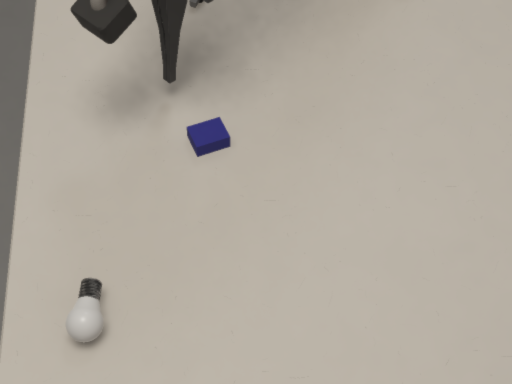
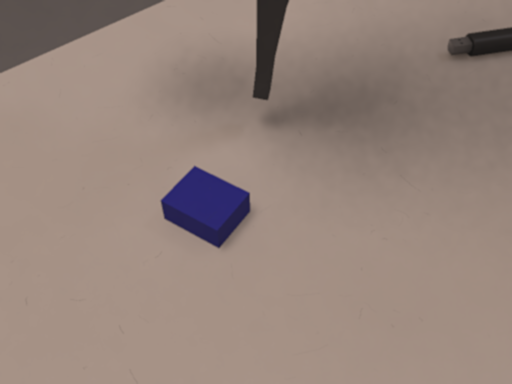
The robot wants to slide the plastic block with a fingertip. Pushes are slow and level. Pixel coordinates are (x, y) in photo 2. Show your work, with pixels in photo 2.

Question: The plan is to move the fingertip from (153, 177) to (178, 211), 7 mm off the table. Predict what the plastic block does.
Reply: Center of mass: (206, 206)
Looking along the push, its line passes 13 mm right of the center of mass.
Pushing on the right turns it counterclockwise.
Answer: It slides, and turns counterclockwise by about 30° (seen from above).
